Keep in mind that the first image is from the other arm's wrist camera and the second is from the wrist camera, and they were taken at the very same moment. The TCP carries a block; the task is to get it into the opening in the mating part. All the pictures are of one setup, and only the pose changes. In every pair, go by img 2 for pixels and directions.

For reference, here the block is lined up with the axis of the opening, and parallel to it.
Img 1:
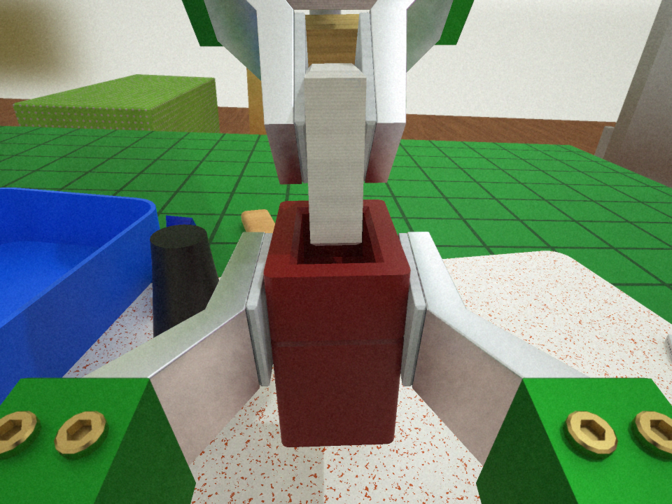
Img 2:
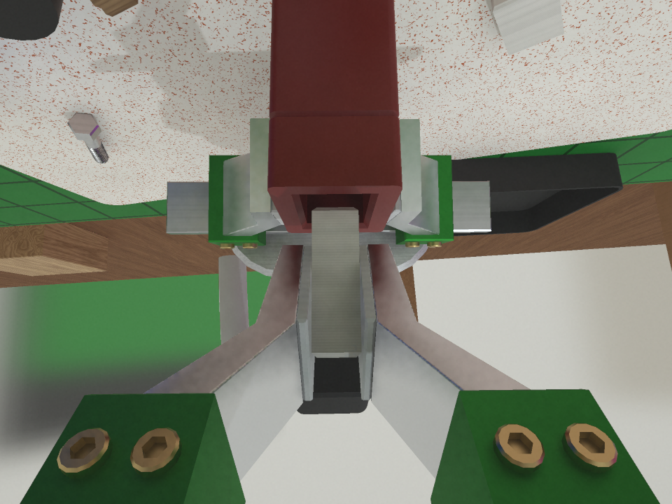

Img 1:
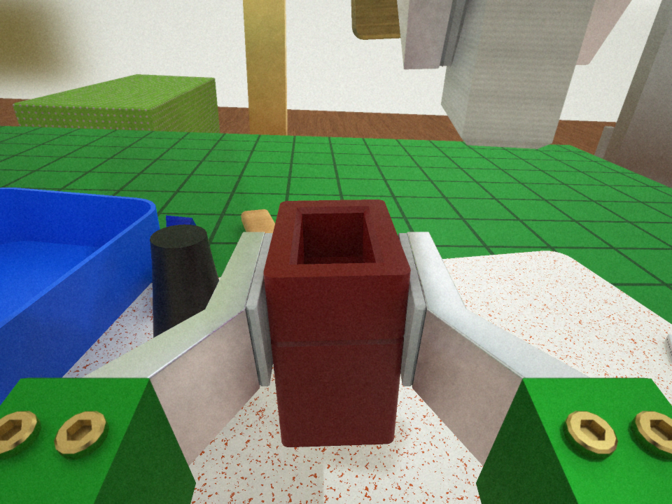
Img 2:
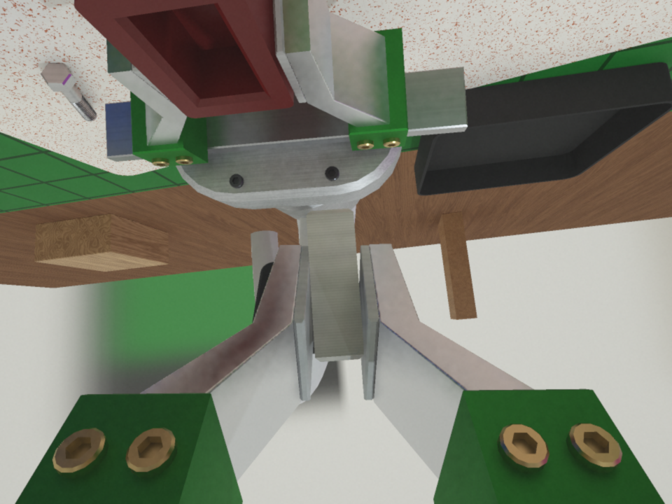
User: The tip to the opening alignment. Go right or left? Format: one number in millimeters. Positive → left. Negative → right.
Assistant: 25.8

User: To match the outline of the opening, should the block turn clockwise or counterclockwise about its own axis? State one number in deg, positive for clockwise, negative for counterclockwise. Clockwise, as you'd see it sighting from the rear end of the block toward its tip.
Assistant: -8

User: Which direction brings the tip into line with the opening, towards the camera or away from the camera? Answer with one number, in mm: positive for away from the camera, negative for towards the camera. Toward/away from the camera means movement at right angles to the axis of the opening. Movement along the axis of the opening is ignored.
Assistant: -17.0
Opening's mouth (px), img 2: x=205, y=65

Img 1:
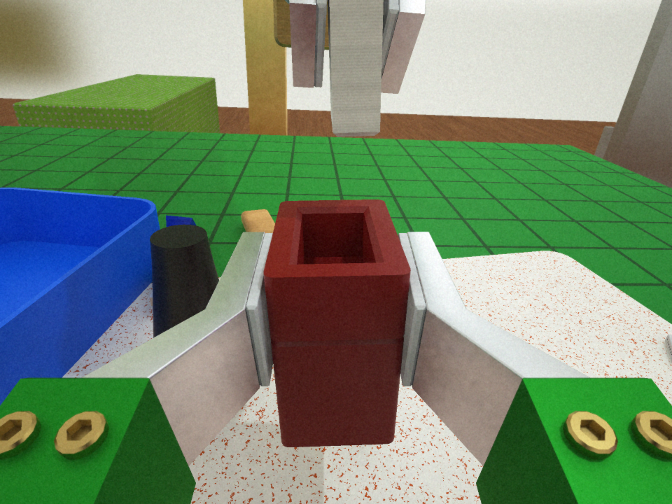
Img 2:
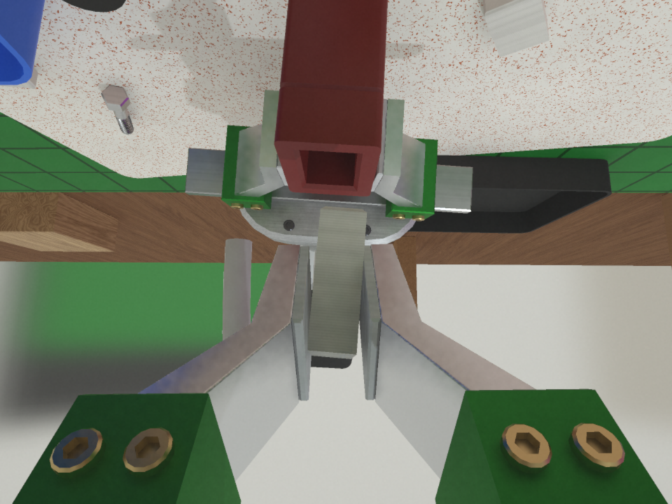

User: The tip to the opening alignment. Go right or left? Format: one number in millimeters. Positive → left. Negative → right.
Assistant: 4.6

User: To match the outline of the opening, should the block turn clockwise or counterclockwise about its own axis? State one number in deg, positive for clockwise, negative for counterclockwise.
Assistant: 0

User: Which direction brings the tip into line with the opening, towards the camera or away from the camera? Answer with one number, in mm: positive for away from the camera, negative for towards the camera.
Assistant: 17.4
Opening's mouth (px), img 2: x=328, y=173

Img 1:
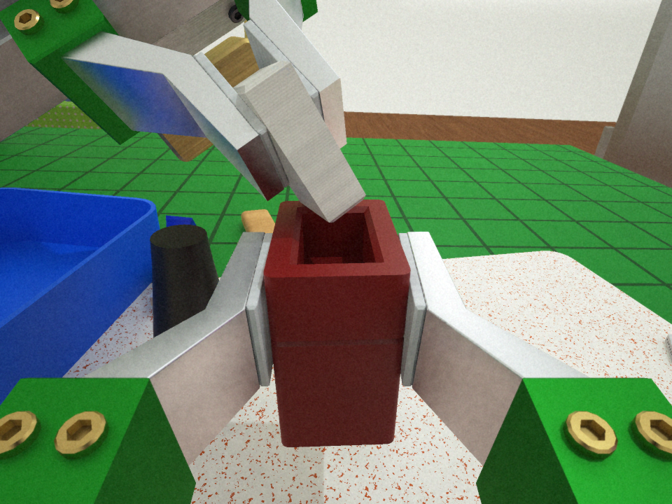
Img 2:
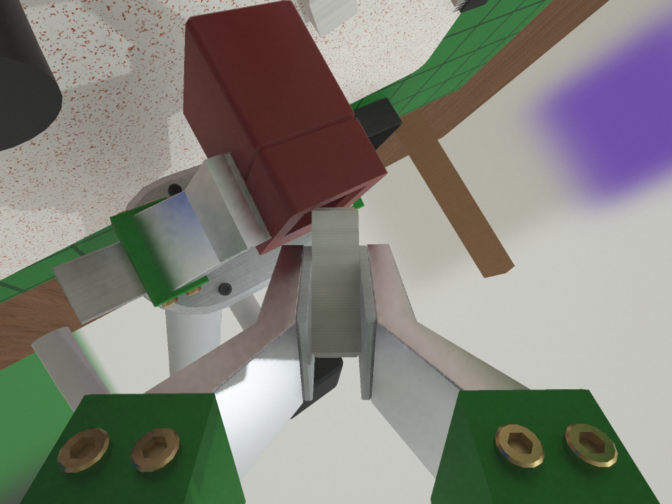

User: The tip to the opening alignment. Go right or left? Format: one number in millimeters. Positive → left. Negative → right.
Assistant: 3.7

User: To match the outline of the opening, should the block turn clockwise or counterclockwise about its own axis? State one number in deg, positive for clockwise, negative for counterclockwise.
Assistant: 22

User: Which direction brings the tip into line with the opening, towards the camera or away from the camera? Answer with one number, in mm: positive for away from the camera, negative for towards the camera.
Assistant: 7.9
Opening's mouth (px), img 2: x=317, y=218

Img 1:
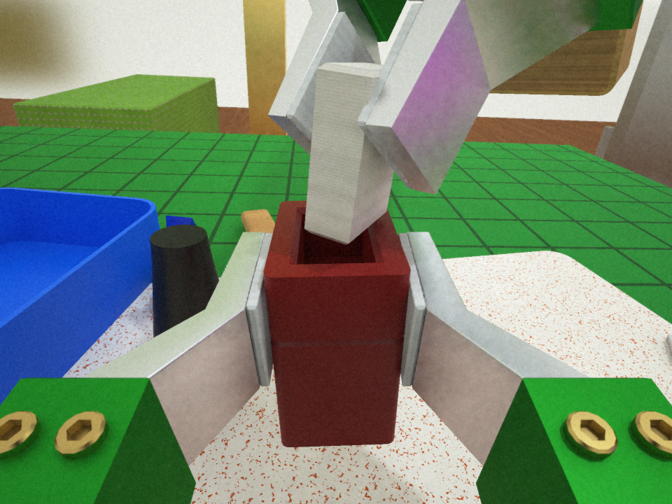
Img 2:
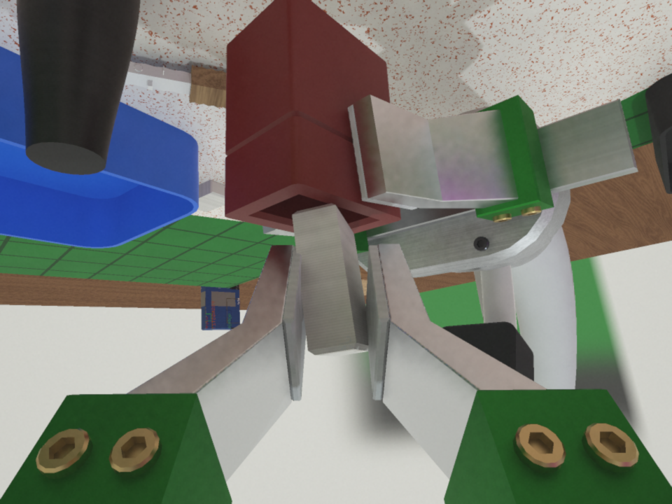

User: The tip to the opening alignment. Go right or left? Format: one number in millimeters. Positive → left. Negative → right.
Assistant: 1.9

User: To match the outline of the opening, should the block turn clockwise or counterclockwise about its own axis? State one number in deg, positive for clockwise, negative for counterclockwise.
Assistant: -29

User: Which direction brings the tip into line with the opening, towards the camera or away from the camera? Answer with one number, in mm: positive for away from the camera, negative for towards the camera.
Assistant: 2.2
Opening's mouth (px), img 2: x=317, y=218

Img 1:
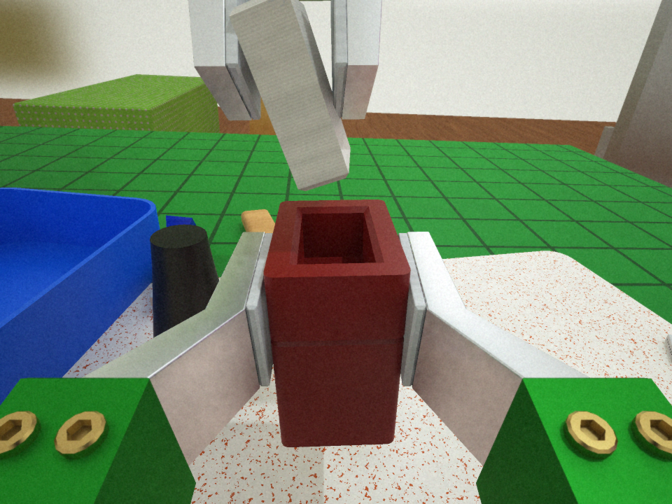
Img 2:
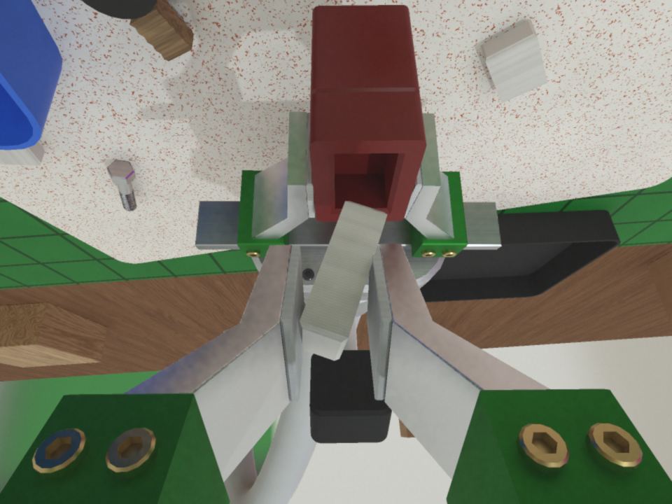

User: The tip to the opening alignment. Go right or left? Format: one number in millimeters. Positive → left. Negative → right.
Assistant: -1.0

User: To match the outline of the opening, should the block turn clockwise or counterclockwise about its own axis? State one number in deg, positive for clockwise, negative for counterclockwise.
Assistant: -4

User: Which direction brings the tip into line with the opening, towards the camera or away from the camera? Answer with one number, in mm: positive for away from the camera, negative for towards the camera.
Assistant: 2.1
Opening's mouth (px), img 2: x=363, y=187
